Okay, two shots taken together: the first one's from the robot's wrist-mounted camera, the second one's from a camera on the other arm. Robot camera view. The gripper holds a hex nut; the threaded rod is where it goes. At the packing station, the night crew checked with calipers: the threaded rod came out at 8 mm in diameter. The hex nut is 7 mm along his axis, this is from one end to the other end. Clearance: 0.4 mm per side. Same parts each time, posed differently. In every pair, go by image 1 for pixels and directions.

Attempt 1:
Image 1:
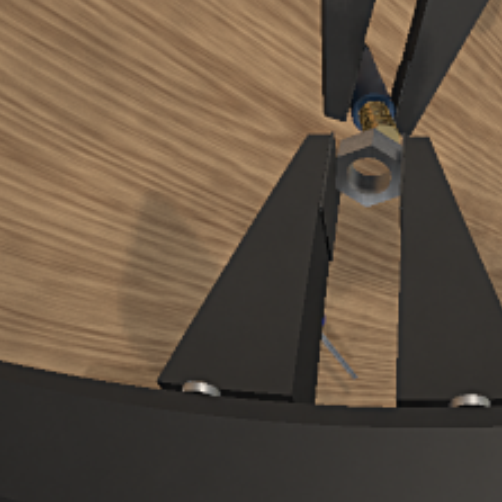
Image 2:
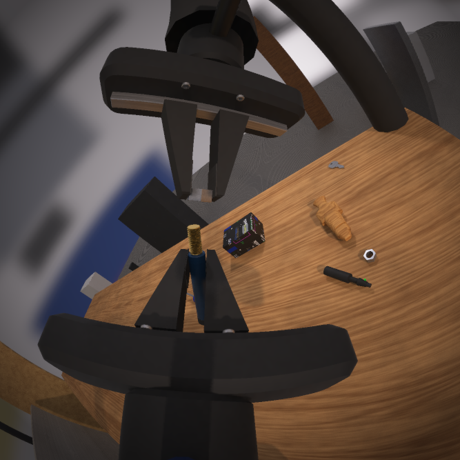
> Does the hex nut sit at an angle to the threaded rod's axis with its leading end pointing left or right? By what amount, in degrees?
Right, 13 degrees

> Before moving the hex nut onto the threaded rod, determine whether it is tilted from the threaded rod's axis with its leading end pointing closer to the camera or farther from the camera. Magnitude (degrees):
Closer, 6 degrees

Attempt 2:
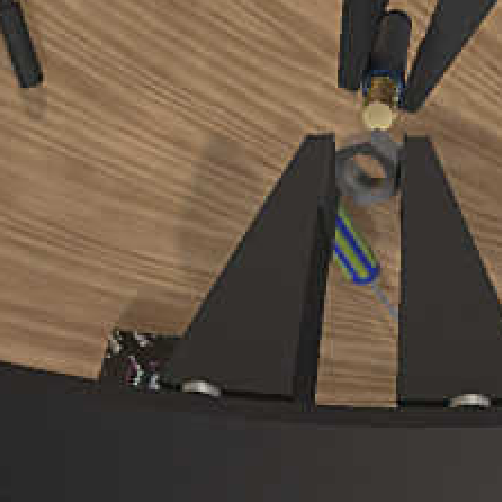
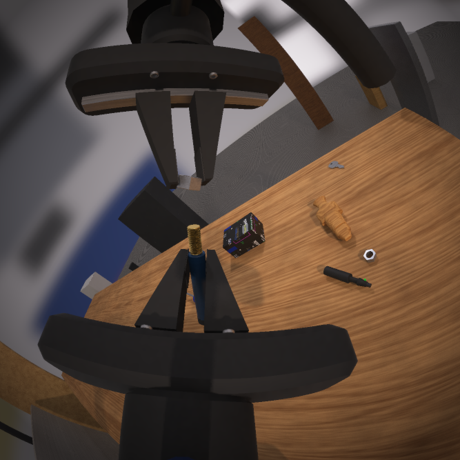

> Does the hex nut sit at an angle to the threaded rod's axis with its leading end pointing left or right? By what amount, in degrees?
Right, 14 degrees

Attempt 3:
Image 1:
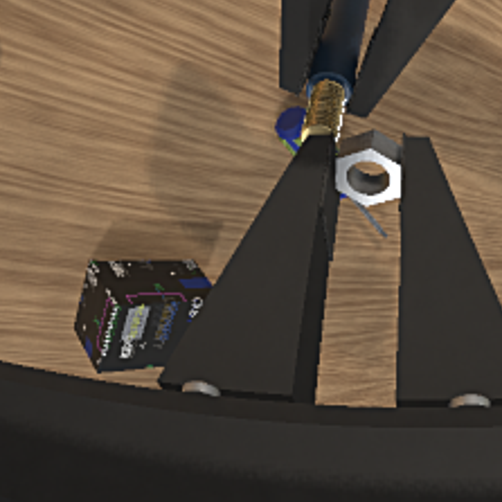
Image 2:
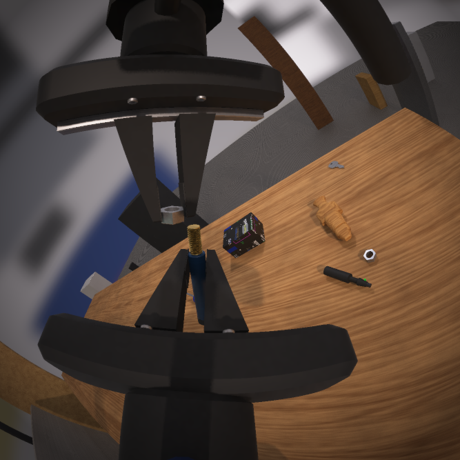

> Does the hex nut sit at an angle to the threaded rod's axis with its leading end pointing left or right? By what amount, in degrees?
Right, 2 degrees

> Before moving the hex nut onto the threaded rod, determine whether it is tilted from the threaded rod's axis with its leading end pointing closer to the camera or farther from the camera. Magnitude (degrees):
Farther, 2 degrees

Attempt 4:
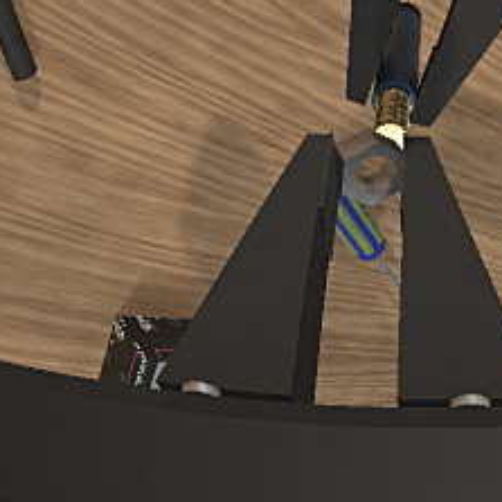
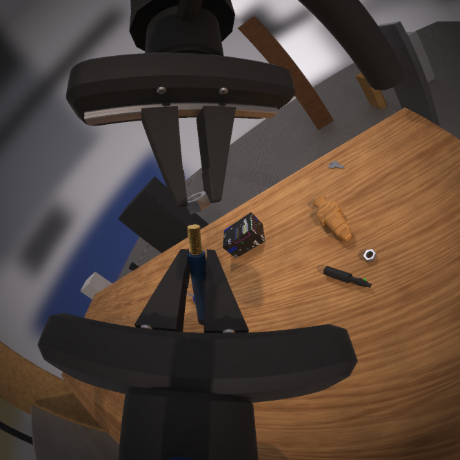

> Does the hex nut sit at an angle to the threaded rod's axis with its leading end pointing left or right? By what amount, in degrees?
Left, 21 degrees

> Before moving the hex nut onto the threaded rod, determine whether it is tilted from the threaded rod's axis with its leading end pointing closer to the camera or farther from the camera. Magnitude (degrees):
Farther, 4 degrees
